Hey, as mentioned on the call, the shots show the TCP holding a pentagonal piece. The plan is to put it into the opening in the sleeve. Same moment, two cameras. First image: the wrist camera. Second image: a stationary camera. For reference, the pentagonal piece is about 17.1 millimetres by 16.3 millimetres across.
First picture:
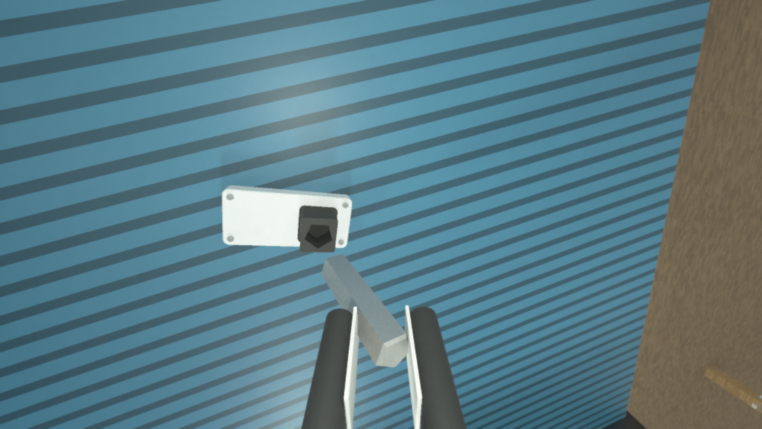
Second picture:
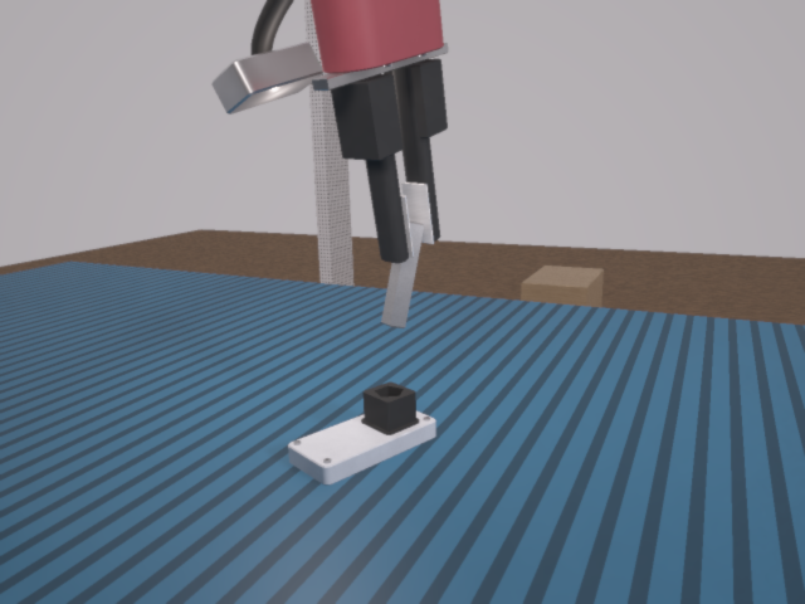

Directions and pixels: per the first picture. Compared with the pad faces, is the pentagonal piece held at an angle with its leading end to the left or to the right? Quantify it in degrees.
Left, 28.3°

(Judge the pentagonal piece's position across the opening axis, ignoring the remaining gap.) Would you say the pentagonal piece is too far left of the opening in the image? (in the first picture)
No

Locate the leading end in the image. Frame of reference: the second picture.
(394, 326)

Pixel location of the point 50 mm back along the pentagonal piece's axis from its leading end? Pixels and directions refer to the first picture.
(373, 321)

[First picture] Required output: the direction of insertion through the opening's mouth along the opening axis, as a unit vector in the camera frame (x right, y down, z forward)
[-0.25, -0.34, 0.91]

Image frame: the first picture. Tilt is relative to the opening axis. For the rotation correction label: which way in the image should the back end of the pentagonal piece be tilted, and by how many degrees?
Left, 14.1°

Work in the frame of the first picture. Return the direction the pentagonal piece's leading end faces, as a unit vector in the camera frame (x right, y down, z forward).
[-0.49, -0.36, 0.79]

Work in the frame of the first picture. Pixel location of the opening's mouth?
(318, 235)

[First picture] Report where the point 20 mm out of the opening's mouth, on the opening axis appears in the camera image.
(320, 247)

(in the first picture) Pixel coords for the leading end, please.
(334, 265)

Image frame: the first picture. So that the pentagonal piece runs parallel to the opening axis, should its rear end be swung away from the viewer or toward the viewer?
Toward

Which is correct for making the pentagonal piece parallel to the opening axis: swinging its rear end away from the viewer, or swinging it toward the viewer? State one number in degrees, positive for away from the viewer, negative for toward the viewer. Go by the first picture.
-5.0

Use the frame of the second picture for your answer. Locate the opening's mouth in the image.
(389, 391)

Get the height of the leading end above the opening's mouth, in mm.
44.2 mm

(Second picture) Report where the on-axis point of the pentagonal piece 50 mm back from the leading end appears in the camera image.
(408, 251)

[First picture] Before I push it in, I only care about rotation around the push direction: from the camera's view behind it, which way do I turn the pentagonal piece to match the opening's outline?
Clockwise

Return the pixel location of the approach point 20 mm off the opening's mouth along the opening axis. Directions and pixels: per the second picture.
(388, 363)

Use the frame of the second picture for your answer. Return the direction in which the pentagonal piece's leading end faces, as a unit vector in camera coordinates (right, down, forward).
[-0.18, 0.98, 0.09]

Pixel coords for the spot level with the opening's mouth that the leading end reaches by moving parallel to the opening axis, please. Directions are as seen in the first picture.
(328, 235)

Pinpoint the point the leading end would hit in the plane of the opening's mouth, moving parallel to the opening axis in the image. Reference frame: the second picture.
(396, 388)

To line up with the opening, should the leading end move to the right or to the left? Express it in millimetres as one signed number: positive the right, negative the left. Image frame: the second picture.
-4.6

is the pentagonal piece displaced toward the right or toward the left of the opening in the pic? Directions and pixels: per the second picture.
toward the right

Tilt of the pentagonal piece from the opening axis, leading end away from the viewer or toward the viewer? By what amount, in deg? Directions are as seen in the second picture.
Toward, 8.7°

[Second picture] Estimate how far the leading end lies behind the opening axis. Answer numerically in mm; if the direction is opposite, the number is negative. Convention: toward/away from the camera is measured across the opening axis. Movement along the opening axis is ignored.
4.7
